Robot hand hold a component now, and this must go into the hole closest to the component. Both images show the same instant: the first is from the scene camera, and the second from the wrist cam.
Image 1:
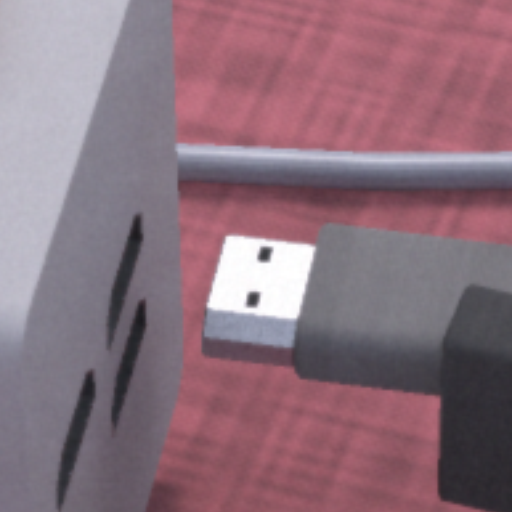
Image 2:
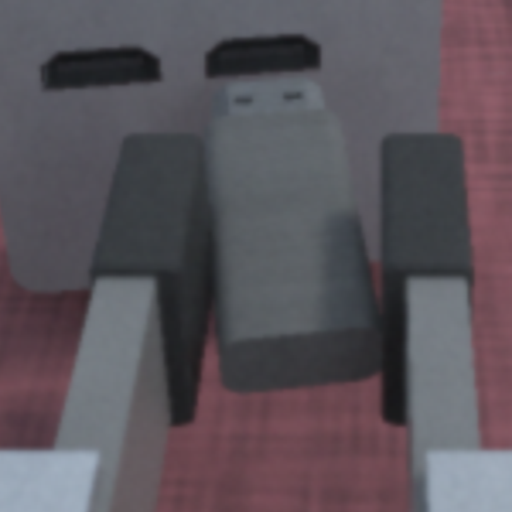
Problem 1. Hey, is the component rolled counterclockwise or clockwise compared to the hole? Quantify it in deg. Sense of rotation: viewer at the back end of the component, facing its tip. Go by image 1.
0°
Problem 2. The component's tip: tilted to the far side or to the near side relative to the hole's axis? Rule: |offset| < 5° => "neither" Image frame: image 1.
neither
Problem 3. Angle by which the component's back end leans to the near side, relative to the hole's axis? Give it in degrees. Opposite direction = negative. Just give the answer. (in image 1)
0
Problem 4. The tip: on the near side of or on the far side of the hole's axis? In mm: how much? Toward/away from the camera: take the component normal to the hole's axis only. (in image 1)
0 mm
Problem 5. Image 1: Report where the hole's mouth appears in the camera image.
[124, 274]
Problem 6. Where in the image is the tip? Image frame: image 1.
[215, 288]
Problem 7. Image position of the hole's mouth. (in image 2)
[263, 55]
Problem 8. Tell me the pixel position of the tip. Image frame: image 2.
[266, 93]
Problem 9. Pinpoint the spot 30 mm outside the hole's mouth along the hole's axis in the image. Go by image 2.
[281, 199]
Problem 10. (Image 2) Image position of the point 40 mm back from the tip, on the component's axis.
[296, 315]
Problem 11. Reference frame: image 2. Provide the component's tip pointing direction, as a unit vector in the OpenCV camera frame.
[-0.15, -0.51, 0.85]
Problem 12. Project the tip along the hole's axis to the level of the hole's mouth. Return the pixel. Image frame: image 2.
[261, 55]
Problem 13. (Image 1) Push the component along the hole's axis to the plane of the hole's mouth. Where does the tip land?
[123, 276]
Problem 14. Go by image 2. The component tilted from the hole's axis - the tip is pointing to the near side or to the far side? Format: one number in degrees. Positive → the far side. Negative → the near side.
0
